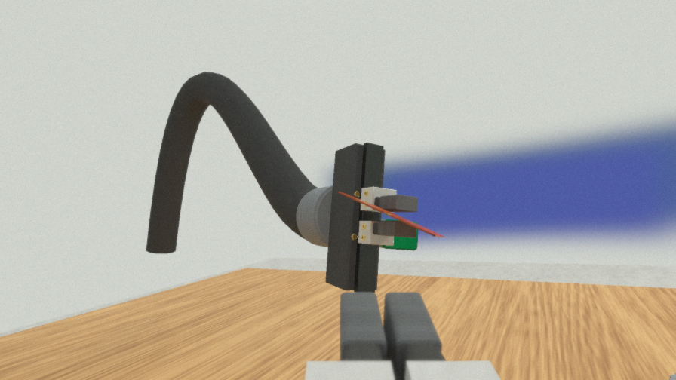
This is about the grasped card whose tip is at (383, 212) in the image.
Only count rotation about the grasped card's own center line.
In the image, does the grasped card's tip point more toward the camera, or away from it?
toward
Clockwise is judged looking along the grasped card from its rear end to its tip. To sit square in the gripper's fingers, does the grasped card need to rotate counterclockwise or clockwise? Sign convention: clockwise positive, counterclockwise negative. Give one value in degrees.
21
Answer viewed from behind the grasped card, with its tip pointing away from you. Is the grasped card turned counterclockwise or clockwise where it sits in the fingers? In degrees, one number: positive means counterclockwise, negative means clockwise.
21
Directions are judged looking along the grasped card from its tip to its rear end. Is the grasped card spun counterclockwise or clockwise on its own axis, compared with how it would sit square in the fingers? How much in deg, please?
clockwise, 21°
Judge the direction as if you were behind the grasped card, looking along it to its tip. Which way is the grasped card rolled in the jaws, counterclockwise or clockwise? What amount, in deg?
counterclockwise, 21°
